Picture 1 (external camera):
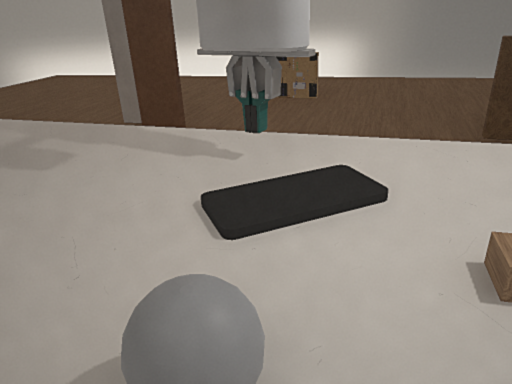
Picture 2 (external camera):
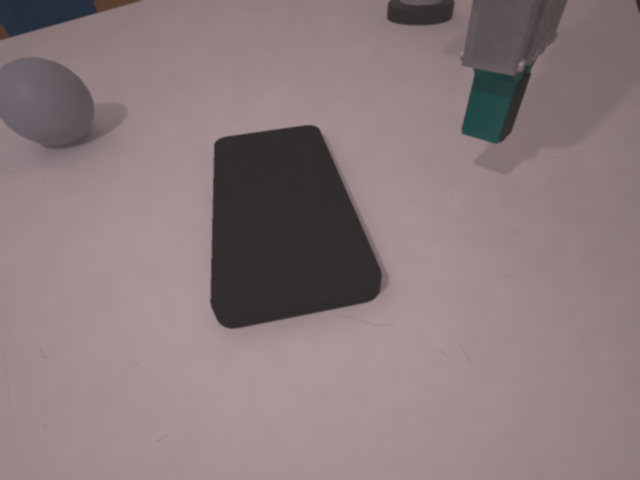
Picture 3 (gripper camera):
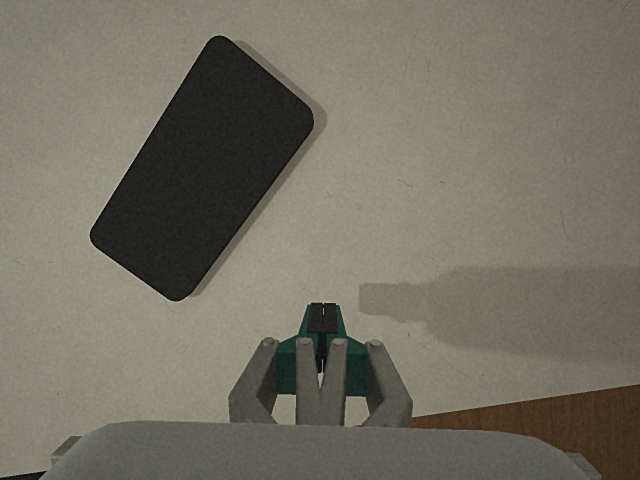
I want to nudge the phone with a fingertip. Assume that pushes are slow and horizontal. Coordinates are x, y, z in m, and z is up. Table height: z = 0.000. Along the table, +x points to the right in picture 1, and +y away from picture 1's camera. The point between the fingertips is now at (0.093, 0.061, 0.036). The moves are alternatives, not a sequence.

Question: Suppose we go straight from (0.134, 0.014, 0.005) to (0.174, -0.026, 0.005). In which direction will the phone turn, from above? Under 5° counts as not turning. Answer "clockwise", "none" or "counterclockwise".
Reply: clockwise

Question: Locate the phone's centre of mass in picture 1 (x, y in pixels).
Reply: (294, 196)

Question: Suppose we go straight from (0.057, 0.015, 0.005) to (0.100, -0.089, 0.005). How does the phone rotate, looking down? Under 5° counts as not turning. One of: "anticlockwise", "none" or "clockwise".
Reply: anticlockwise

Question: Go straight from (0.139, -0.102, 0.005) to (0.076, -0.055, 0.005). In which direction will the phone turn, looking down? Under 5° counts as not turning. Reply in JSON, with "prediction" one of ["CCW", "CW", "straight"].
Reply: {"prediction": "CW"}

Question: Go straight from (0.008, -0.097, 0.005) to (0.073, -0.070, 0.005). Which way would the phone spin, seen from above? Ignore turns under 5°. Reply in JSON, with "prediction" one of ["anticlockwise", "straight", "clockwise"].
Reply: {"prediction": "straight"}
